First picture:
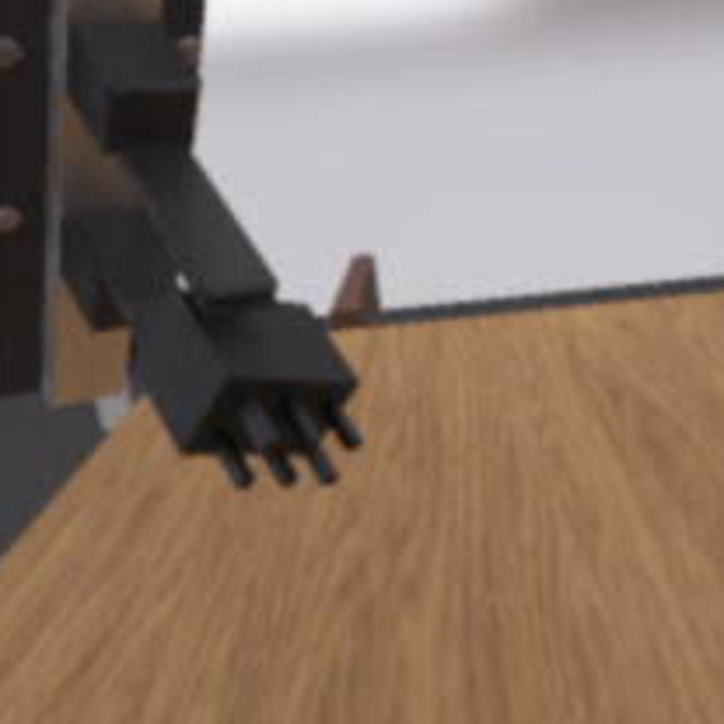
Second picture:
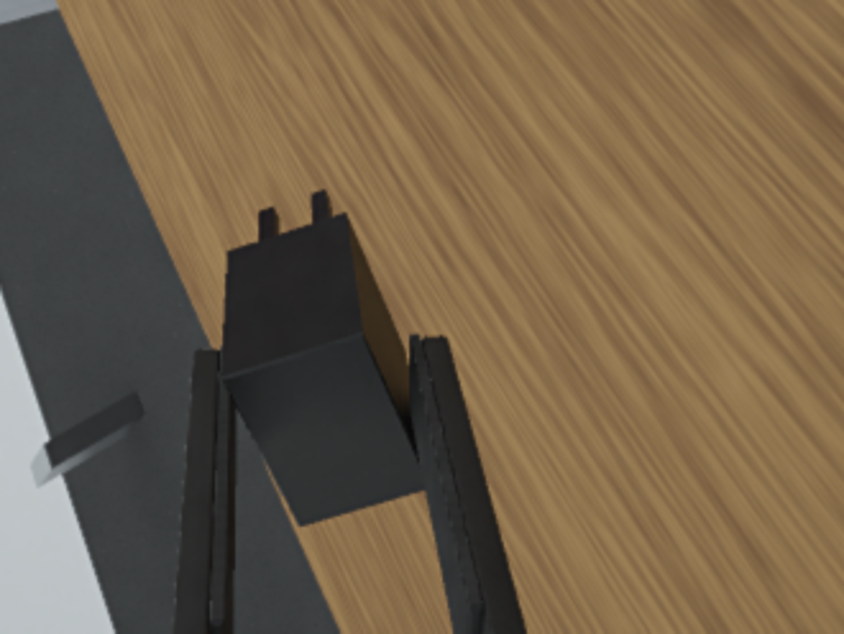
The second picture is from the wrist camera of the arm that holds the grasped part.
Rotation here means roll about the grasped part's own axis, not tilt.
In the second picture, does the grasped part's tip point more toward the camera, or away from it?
away
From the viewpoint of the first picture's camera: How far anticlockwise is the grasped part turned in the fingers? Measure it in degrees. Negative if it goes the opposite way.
-19
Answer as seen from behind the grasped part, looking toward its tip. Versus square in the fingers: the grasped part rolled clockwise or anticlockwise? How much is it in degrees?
anticlockwise, 19 degrees
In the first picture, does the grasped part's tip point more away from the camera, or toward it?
toward
